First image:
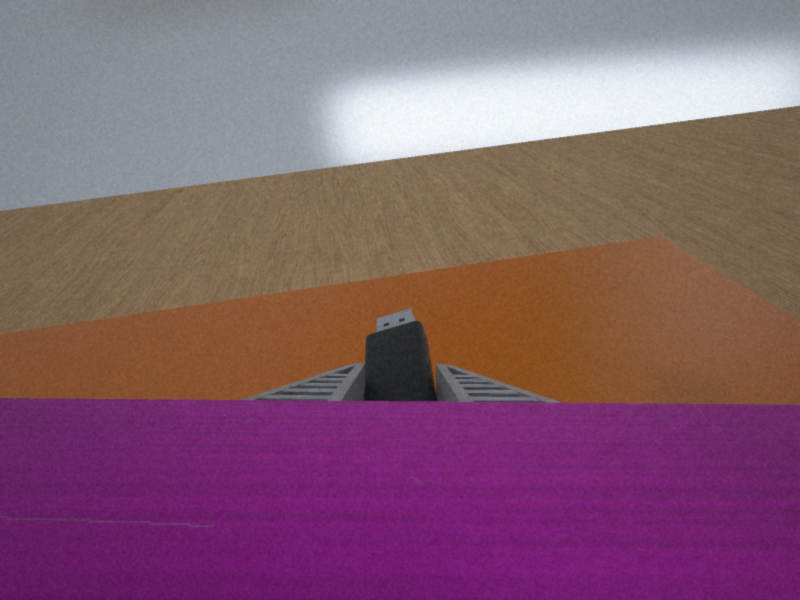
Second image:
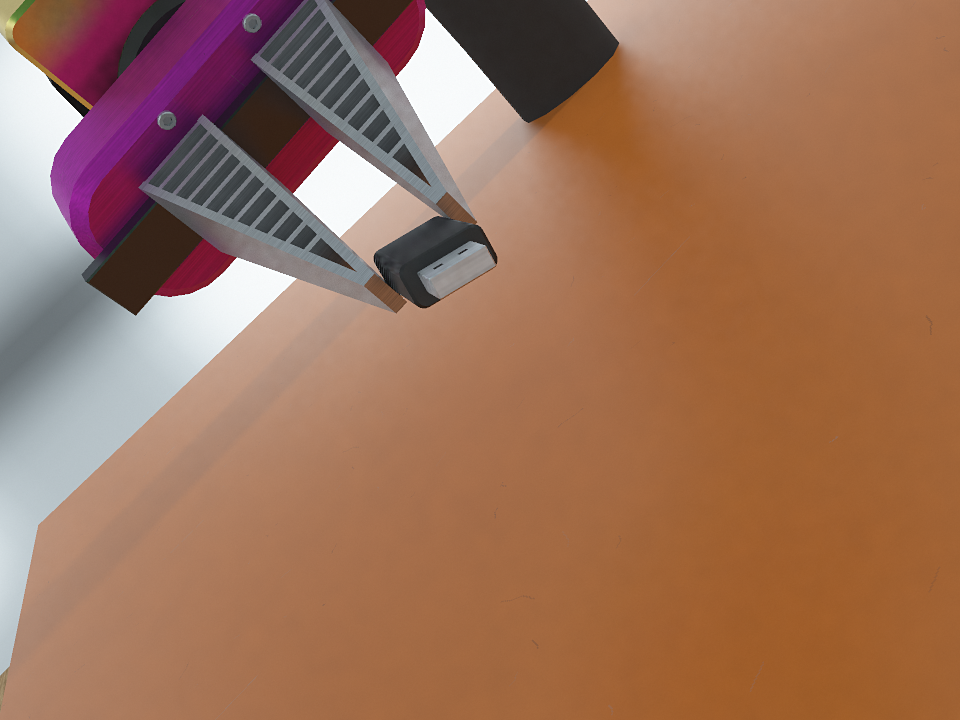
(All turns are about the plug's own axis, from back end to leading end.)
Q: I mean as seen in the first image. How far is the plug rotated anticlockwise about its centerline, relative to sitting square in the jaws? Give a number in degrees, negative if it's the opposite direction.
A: 18
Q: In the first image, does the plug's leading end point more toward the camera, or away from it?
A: Away
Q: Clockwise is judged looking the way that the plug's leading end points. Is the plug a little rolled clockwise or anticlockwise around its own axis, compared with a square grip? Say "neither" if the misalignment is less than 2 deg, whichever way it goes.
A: Anticlockwise
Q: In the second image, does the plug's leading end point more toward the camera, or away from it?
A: Toward
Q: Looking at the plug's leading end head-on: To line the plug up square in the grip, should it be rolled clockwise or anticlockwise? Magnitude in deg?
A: Anticlockwise, 18 deg
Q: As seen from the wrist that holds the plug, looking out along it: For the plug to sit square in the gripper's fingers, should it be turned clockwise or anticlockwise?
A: Clockwise
